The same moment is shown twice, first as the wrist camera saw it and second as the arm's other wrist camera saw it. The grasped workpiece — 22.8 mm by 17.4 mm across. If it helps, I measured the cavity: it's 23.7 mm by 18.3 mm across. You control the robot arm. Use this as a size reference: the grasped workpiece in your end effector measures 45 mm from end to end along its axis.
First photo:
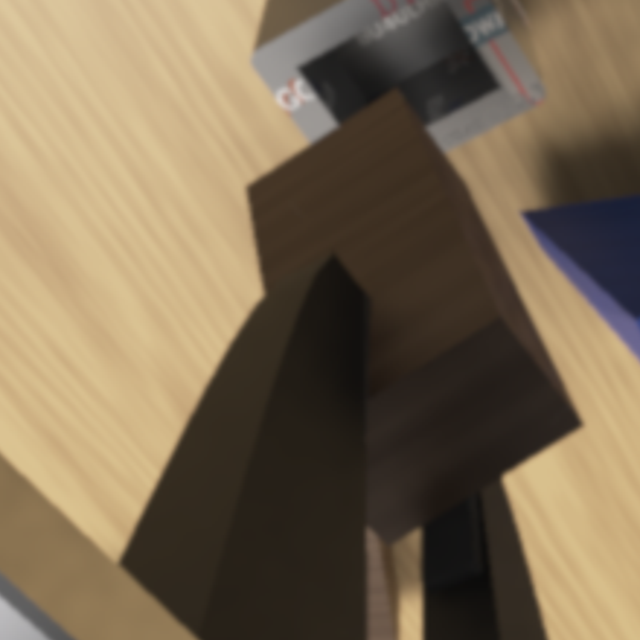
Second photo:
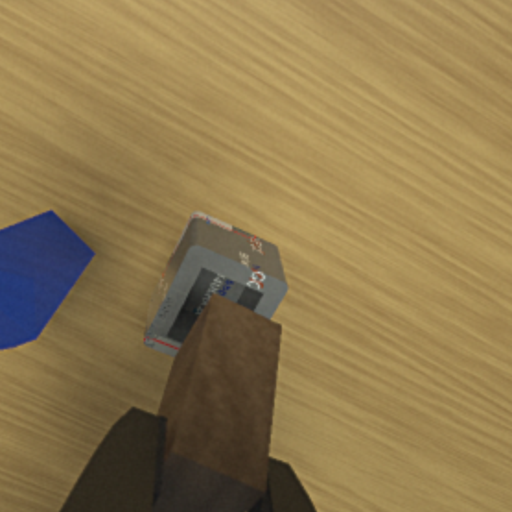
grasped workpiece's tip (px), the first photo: (357, 183)
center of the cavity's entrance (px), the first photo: (399, 77)
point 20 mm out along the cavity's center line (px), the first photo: (399, 151)
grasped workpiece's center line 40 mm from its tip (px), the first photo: (430, 401)
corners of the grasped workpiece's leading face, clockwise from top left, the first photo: (245, 186), (397, 87), (464, 181), (320, 273)
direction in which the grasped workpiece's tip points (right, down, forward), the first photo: [-0.21, -0.43, 0.88]
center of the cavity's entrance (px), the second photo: (214, 315)
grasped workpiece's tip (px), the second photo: (226, 341)
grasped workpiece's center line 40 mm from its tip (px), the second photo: (196, 483)
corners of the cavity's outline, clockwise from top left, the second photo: (202, 267), (264, 293), (225, 360), (166, 336)
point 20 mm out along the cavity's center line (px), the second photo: (215, 358)
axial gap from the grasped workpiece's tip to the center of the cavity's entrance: 22.0 mm
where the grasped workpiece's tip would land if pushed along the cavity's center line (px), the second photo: (223, 296)
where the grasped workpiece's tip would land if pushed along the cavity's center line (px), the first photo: (361, 99)
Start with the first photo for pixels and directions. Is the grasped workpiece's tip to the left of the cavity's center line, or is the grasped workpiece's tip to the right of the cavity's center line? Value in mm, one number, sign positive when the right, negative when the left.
-5.4
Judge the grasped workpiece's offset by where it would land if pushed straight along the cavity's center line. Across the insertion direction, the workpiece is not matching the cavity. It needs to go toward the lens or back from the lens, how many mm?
Toward the lens, 3.8 mm.
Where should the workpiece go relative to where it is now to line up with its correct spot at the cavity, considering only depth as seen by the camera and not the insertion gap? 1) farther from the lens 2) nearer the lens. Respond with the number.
2
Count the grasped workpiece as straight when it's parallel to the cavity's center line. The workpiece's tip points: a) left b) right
a
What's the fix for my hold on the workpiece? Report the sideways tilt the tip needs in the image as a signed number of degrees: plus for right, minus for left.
11.9°
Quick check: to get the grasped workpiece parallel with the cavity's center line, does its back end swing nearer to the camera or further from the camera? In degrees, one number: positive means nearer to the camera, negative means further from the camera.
-1.2
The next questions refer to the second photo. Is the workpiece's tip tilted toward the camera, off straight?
Yes.
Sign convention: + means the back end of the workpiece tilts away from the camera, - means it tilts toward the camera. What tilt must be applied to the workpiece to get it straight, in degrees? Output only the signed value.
-7.0
